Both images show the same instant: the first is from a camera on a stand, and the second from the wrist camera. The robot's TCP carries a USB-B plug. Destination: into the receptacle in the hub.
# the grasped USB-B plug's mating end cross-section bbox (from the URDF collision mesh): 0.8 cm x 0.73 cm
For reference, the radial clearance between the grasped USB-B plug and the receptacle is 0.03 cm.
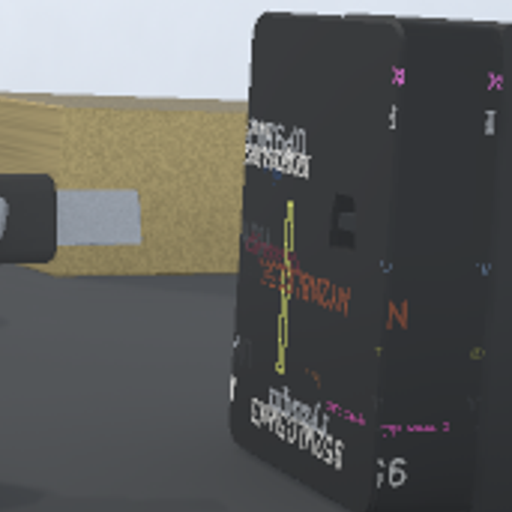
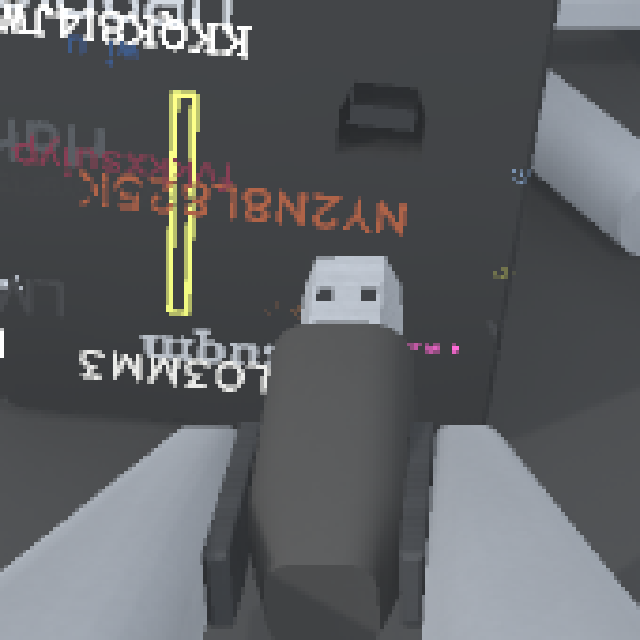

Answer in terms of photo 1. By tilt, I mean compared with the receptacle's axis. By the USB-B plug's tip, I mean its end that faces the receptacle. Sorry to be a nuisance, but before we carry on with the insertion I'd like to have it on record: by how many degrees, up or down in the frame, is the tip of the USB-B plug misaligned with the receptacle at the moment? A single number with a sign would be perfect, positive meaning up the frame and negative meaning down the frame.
+2°

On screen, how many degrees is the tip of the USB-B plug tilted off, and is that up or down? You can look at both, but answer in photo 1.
2°, up

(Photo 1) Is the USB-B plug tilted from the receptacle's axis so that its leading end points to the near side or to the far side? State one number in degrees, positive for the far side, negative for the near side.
-2

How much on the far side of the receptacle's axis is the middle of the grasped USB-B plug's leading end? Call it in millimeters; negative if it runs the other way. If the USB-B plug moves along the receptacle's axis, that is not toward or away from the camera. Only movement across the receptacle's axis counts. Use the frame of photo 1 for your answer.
2.2

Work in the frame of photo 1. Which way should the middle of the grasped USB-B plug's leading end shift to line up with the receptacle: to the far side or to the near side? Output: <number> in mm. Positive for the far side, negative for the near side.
-2.2

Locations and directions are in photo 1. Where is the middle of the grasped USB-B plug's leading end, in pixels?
(133, 217)

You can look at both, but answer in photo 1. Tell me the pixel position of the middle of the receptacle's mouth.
(343, 222)

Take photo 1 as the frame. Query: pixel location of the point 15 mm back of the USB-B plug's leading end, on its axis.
(25, 219)

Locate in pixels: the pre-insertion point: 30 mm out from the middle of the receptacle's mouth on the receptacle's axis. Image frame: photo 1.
(141, 218)

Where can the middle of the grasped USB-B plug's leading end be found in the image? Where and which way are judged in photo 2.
(353, 291)

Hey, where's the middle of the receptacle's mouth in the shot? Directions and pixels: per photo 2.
(382, 121)

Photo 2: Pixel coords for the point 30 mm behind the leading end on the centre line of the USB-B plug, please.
(329, 536)

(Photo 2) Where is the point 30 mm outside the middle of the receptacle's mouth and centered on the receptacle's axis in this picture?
(380, 289)

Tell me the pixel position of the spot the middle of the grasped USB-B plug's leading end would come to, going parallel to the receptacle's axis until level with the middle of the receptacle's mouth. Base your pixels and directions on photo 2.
(359, 120)

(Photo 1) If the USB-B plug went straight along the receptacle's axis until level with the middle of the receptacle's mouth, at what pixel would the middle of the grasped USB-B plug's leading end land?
(336, 221)
